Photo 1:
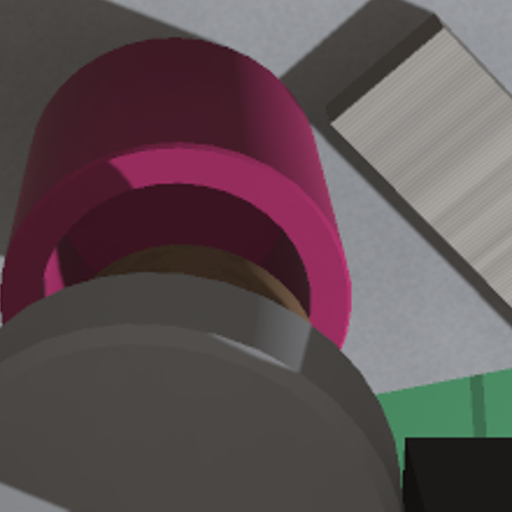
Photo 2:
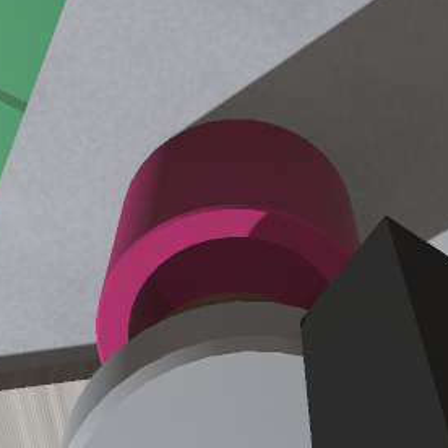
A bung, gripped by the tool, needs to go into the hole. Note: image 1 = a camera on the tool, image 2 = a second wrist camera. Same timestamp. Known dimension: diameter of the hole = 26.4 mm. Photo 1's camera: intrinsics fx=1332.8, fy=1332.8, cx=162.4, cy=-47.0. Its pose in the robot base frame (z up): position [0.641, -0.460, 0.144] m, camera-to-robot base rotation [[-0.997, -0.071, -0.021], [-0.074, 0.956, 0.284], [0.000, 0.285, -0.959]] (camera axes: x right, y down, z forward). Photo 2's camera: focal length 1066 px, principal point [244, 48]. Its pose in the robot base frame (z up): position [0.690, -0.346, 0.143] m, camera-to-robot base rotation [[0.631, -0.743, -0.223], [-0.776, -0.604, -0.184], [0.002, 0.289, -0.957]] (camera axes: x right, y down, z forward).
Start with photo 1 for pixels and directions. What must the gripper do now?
Tilt the bung's back end 7 degrees right, pivoting on its leading end. Move the bung 1.2 mm left. Then slide it straight in.
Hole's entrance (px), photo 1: [175, 306]
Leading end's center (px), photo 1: [189, 361]
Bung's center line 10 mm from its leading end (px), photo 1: [177, 429]
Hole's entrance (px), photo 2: [236, 334]
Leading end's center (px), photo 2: [231, 389]
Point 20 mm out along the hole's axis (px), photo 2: [235, 440]
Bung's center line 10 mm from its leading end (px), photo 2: [237, 438]
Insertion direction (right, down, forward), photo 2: [0.00, -0.29, 0.96]
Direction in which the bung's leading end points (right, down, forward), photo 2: [-0.08, -0.19, 0.98]
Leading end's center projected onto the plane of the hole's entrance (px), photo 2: [232, 342]
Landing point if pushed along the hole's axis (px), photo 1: [187, 304]

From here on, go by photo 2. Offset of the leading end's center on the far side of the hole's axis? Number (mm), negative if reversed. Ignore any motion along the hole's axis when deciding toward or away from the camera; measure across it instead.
1.1

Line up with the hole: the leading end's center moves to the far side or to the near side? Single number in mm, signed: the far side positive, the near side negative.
-1.1
